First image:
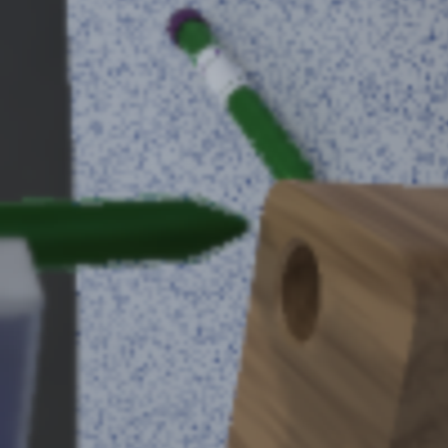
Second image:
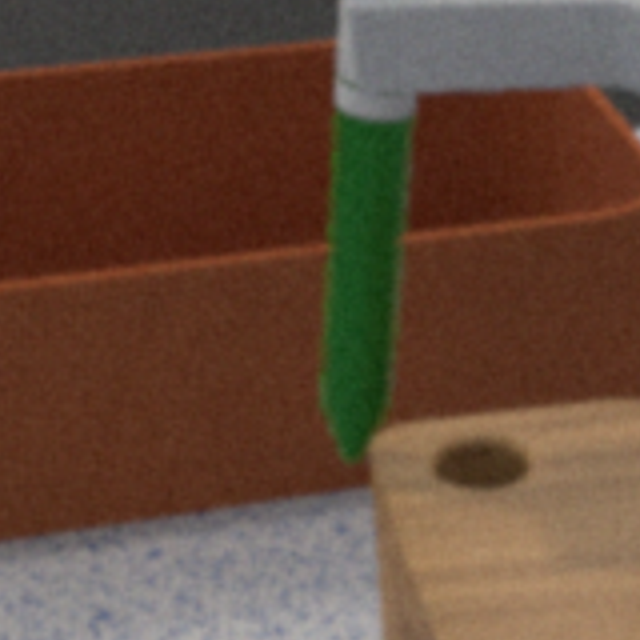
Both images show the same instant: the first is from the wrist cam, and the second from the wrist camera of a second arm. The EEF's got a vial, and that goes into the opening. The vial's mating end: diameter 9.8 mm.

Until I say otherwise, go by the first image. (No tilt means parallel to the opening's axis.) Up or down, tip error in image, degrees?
Up 4°
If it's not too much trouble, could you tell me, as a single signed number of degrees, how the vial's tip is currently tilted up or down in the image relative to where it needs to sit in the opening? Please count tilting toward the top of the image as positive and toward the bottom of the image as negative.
+4°
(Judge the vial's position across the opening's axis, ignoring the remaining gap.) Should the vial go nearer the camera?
Yes
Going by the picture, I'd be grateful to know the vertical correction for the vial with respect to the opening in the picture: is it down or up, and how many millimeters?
Down, 9.0 mm
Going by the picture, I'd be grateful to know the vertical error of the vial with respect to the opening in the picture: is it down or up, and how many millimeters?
Up, 9.0 mm
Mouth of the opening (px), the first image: (296, 292)
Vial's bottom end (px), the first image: (249, 226)
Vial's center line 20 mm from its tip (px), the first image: (123, 231)
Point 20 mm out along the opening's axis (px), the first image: (156, 291)
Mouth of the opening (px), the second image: (482, 462)
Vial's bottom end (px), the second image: (352, 460)
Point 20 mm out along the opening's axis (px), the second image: (478, 330)
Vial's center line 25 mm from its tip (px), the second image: (362, 295)
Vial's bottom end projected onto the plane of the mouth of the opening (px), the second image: (352, 462)
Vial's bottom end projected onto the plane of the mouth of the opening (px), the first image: (251, 226)
